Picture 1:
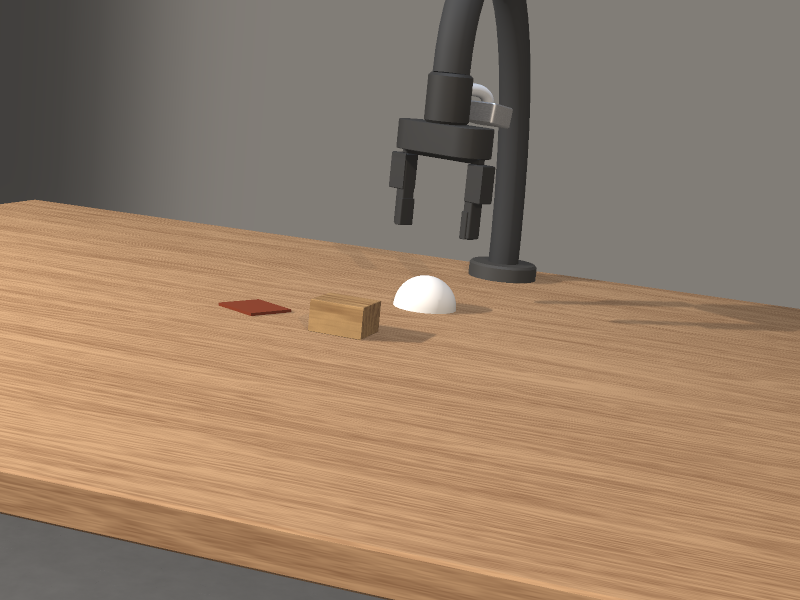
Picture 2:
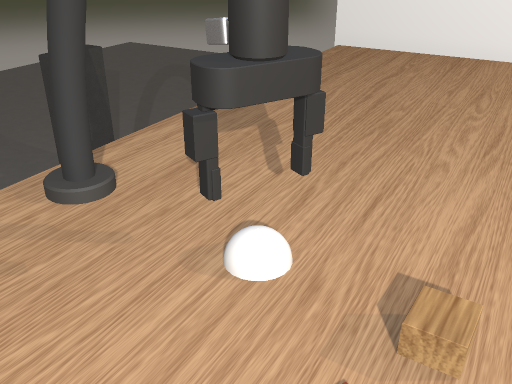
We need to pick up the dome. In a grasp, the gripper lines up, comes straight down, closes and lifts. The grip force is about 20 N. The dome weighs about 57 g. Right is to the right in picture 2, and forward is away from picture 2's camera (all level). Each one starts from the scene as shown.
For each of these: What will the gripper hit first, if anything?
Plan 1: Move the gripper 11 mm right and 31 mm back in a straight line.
Nothing
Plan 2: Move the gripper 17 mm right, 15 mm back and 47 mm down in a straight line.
Nothing
